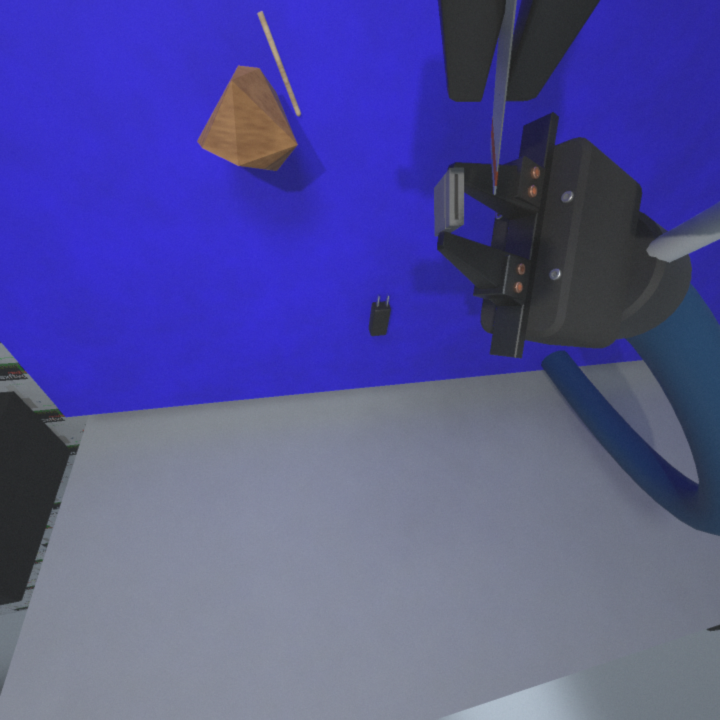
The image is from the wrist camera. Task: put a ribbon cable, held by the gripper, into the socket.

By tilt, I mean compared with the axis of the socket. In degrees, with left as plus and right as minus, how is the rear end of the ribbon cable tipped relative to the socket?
+19.2°
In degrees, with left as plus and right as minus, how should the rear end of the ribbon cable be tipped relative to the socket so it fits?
-19.2°
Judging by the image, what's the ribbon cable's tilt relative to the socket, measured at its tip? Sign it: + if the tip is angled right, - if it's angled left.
19.2°
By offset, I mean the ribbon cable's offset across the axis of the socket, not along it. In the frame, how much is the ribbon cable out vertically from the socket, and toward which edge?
1.7 mm, toward the bottom edge
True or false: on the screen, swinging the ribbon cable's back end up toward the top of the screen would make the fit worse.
True
